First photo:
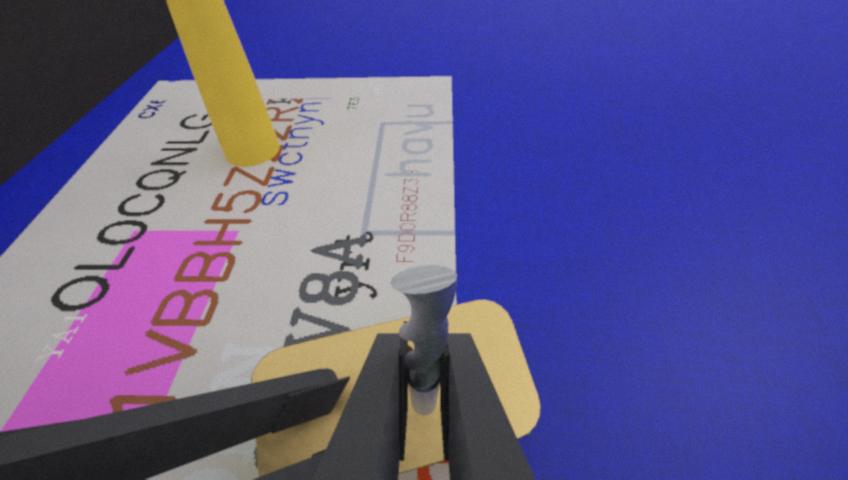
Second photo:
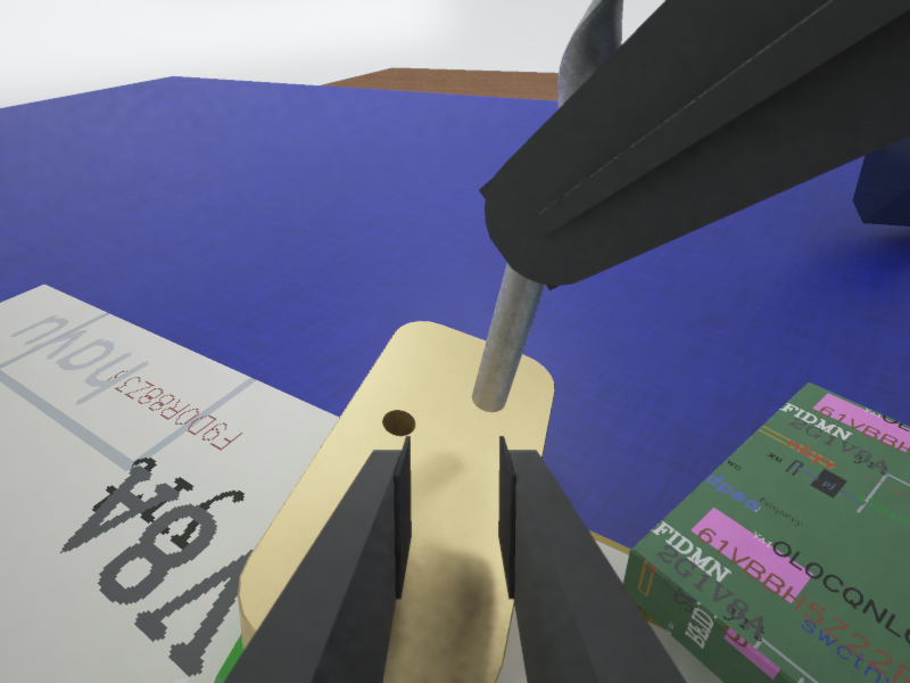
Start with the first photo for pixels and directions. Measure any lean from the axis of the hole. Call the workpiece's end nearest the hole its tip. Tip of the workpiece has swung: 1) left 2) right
2

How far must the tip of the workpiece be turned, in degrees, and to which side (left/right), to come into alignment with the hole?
3 degrees, left

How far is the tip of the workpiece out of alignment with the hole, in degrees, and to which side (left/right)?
3 degrees, right

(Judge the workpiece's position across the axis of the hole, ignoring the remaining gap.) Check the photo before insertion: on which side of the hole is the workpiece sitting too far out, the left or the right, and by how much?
The right, 6.3 mm

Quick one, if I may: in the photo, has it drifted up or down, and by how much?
Down, 16.6 mm

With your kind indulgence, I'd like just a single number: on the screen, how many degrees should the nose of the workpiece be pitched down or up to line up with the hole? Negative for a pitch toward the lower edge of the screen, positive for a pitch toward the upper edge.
+3°

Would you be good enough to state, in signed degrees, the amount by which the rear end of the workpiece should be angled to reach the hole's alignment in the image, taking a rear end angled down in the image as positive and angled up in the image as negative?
+3°

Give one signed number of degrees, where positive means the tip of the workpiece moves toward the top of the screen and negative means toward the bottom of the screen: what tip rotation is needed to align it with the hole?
3
